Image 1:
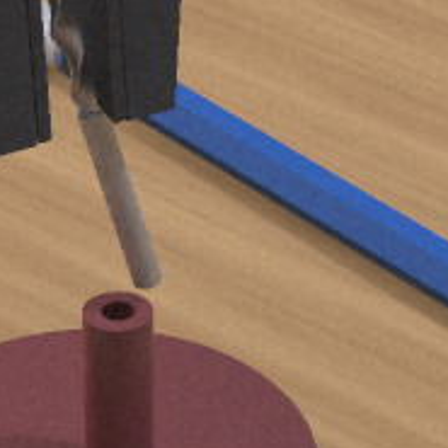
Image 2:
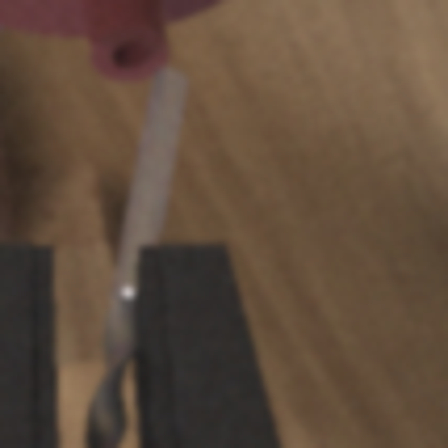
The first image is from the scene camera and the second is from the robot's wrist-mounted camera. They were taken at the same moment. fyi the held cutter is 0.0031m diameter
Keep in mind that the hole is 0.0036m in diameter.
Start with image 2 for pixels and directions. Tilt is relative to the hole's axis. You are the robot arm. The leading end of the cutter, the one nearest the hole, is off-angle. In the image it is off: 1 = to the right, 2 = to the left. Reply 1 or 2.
1

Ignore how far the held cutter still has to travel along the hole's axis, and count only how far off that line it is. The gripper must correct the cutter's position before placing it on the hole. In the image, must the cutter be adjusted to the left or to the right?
To the left

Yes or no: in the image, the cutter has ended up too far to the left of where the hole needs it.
No
